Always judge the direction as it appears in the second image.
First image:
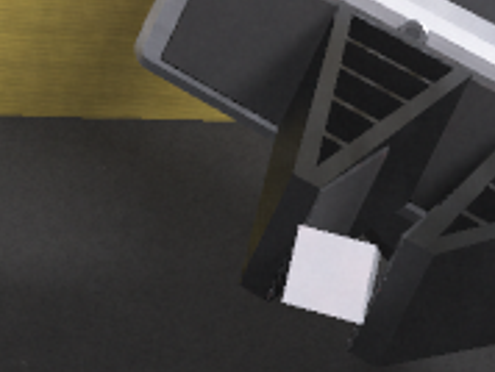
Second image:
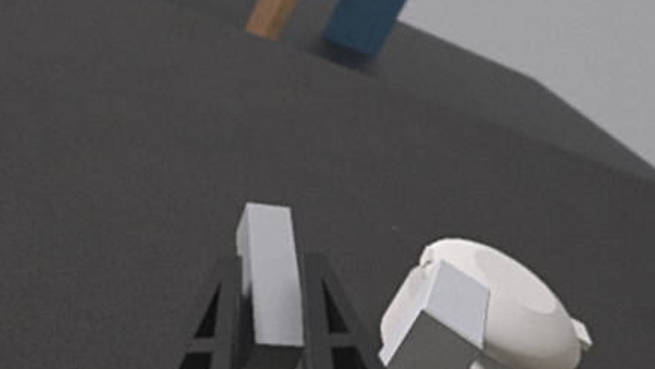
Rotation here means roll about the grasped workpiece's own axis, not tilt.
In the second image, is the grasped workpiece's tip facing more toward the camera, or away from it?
Away
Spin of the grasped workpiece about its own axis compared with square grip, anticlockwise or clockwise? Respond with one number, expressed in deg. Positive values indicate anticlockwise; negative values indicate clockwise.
-16
